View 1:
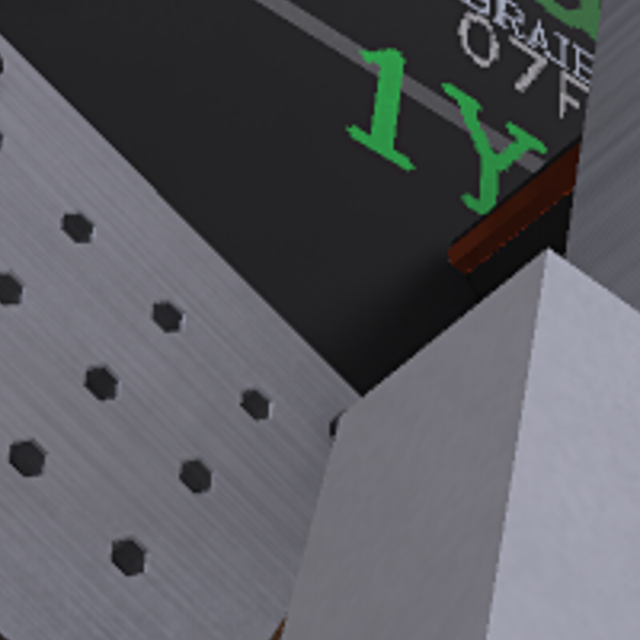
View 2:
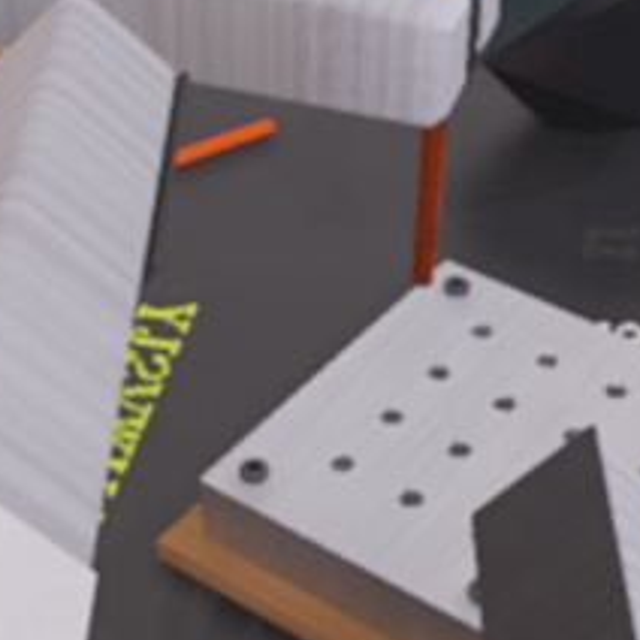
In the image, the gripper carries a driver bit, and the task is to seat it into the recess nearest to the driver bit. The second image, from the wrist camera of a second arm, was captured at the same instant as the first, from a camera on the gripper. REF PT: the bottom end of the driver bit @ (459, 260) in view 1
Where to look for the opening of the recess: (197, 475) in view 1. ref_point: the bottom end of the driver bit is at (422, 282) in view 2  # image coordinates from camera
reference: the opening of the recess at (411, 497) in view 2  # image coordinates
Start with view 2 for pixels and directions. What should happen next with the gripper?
Twist the driver bit 17 degrees clockwise, as seen from its rear end. Then push it straight in.
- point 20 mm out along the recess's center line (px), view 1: (327, 368)
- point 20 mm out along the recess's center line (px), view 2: (417, 391)
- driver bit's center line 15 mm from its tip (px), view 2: (429, 187)
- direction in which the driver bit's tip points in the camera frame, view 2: [-0.03, 0.78, 0.63]
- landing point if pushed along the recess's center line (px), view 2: (410, 498)
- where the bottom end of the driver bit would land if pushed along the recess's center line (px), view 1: (198, 476)

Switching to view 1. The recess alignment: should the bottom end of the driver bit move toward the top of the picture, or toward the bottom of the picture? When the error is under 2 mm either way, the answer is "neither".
neither
